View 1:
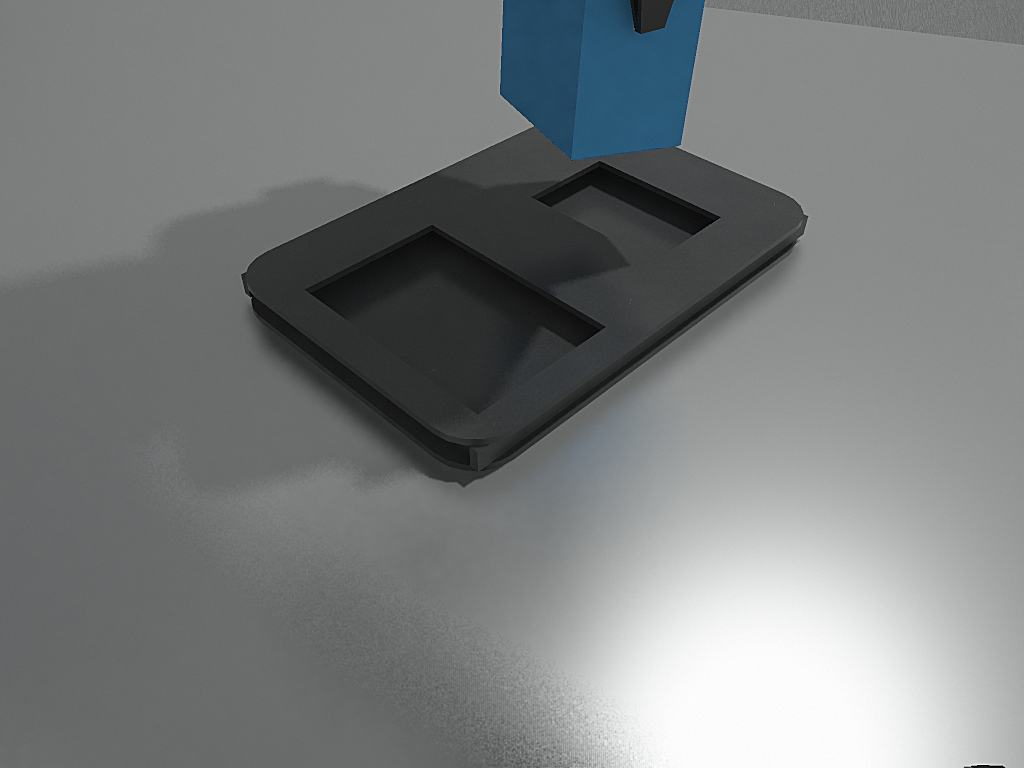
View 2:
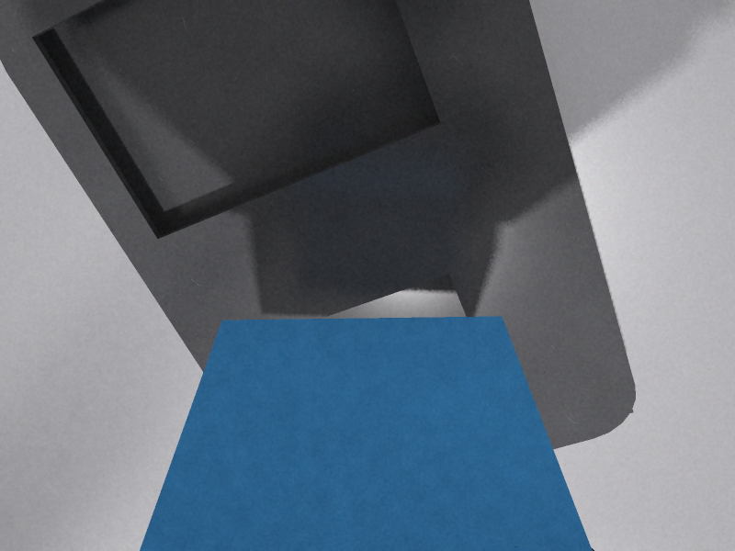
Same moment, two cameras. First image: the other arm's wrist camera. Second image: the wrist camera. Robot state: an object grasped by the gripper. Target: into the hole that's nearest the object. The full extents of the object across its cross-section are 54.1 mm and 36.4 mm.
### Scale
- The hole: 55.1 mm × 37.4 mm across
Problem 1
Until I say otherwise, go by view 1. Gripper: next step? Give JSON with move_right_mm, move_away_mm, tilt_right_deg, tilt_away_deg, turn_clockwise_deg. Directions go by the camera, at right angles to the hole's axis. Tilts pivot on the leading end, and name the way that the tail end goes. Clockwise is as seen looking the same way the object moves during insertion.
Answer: {"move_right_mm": 15.4, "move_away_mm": 11.2, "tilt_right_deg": -1, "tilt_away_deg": -5, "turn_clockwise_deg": -23}
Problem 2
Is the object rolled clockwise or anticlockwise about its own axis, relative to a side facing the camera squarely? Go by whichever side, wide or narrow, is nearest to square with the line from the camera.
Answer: anticlockwise
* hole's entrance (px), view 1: (624, 207)
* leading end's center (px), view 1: (585, 120)
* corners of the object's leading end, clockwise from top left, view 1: (502, 97), (597, 87), (676, 146), (572, 160)
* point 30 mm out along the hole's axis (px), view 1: (633, 127)
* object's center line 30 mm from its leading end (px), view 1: (595, 21)
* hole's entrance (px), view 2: (378, 361)
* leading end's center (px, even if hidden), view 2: (363, 387)
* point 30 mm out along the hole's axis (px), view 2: (374, 435)
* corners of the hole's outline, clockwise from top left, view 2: (261, 339), (449, 274), (493, 383), (318, 436)
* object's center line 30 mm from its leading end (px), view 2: (364, 509)
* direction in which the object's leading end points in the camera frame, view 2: [-0.02, -0.50, 0.87]
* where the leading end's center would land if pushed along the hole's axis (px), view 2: (371, 302)
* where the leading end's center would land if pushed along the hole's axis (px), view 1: (578, 220)
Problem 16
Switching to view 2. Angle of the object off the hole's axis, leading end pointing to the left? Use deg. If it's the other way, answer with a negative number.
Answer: 4
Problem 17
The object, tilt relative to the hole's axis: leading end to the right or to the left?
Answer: left
